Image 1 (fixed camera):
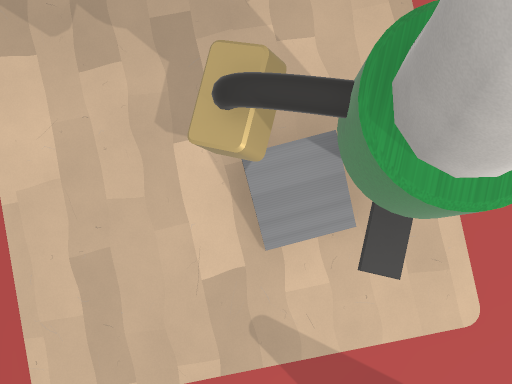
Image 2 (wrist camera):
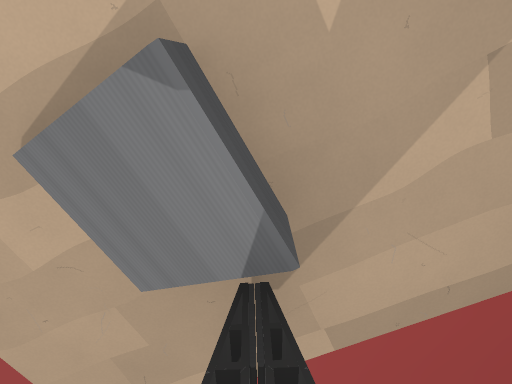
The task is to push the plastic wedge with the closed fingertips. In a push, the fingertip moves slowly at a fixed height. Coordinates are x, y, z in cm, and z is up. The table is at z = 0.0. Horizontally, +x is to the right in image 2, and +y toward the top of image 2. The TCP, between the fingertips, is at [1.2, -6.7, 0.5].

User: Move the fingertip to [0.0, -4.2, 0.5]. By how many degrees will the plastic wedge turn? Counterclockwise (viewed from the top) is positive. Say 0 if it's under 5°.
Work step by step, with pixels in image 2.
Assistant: The push goes from [254, 300] to [213, 236].
In image 2, it goes mostly up.
The center of mass is at [175, 186]. Projected to the push's height, it's at [178, 181].
The push's line passes through the center of mass.
Pushing up, through the center of mass, slides it with almost no turn.
Answer: 0

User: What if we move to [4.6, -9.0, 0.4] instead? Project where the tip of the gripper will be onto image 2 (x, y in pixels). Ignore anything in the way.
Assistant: [347, 343]
